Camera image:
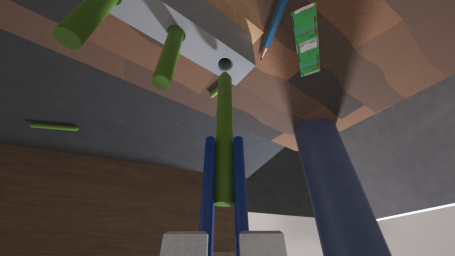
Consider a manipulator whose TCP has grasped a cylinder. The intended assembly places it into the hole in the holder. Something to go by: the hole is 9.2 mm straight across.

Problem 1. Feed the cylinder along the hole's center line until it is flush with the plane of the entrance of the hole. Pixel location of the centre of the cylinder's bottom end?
[224, 65]
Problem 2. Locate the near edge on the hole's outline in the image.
[224, 58]
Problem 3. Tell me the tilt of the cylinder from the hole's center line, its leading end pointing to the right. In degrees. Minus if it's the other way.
0
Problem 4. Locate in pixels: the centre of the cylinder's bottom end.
[224, 73]
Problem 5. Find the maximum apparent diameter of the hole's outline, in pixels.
14
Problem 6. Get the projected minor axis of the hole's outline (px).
12
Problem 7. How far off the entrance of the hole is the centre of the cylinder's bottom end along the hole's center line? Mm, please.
8 mm
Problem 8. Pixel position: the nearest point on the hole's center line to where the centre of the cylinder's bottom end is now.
[224, 72]
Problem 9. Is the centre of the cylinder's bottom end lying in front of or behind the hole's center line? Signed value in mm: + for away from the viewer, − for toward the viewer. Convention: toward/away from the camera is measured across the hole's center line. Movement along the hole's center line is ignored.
1
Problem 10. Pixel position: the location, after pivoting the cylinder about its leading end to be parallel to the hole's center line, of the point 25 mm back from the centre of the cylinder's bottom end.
[224, 101]
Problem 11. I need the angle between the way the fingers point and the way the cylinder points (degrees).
1
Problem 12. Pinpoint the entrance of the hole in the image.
[224, 64]
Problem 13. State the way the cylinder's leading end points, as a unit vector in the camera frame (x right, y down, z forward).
[0.00, -0.82, 0.57]
